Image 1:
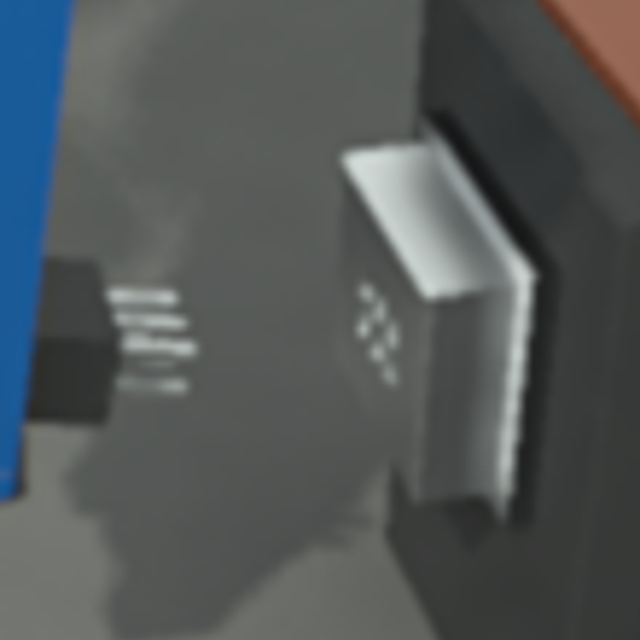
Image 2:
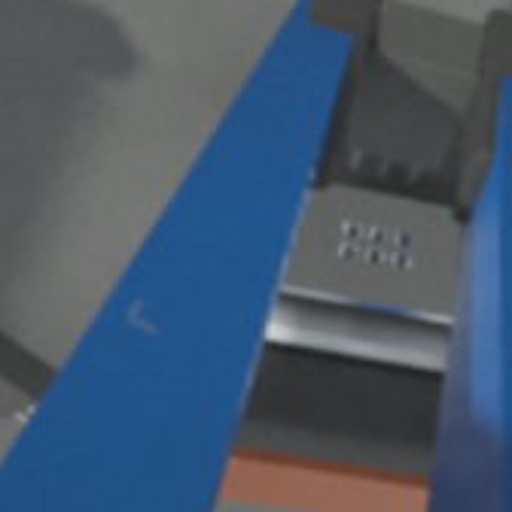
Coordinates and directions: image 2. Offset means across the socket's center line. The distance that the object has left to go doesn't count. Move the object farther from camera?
Yes
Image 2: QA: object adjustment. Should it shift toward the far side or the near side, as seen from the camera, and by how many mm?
Far side, 2.5 mm
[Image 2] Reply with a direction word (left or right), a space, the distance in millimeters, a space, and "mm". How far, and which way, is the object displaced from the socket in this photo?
left 2.5 mm
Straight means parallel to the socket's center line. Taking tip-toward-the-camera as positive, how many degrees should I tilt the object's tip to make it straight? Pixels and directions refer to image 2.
11 degrees
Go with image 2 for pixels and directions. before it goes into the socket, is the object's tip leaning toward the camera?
no
